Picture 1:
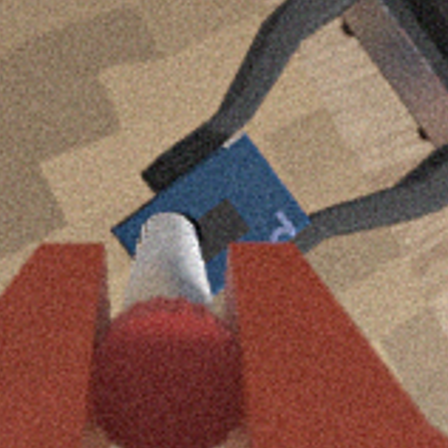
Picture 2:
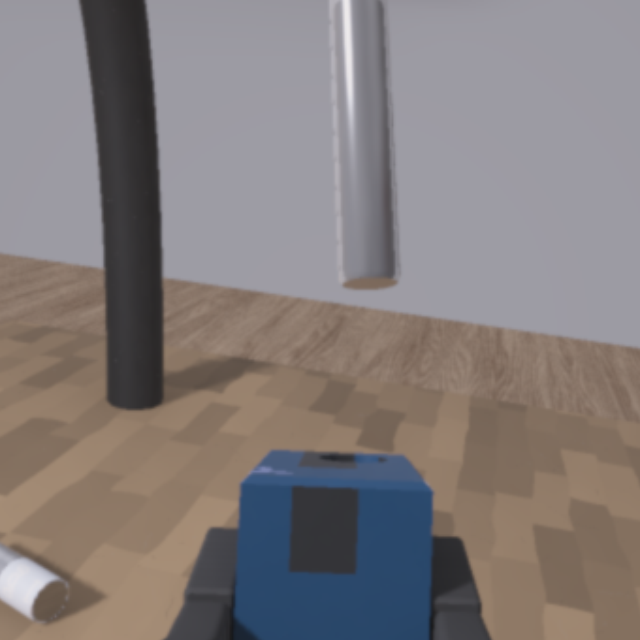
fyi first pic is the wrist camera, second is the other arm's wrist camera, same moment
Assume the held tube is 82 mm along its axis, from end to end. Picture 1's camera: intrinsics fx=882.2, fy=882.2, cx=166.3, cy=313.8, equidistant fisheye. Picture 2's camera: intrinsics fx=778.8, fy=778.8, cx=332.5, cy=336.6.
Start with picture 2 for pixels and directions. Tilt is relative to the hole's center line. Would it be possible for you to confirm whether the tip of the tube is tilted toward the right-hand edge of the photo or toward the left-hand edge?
It is tilted toward the right-hand edge.

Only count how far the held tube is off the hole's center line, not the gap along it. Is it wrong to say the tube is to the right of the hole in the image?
No

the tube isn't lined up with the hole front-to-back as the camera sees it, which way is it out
back, away from the camera

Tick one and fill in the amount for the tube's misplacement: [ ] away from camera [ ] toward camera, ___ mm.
Away from camera, 3 mm

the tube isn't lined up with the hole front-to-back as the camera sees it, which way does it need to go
forward, toward the camera

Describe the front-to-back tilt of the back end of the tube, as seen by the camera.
Leaning away from the camera
